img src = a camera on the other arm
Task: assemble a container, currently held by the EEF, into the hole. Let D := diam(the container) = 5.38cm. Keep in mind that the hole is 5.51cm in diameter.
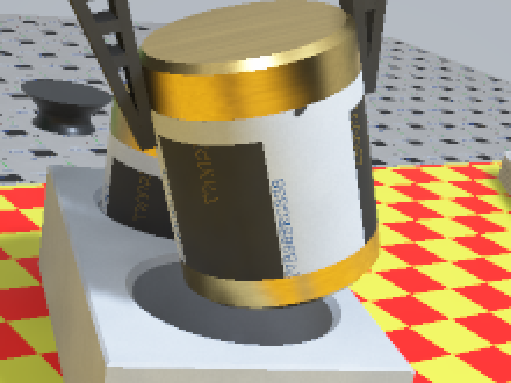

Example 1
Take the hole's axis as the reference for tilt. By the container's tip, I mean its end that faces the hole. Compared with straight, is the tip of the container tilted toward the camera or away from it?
The tip is tilted 7° away from the camera.
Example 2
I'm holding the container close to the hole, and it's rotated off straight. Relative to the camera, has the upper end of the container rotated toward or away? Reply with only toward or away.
toward
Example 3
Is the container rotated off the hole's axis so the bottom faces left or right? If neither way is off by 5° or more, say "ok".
right
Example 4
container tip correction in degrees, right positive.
-18
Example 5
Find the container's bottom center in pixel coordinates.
[282, 262]
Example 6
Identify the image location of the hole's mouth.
[235, 294]
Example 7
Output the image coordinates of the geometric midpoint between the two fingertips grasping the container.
[258, 116]
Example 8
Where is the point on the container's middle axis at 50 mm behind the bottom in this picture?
[253, 85]
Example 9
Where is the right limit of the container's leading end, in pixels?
[373, 253]
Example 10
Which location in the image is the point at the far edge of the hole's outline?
[243, 258]
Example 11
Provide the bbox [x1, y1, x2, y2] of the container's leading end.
[192, 221, 373, 309]
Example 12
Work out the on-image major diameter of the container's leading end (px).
183 px
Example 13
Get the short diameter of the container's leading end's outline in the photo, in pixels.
85 px
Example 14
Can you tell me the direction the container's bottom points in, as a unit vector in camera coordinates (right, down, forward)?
[0.12, 0.86, 0.50]
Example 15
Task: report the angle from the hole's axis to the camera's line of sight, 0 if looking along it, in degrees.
67°
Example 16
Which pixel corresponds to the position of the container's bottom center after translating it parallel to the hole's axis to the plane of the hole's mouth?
[275, 297]
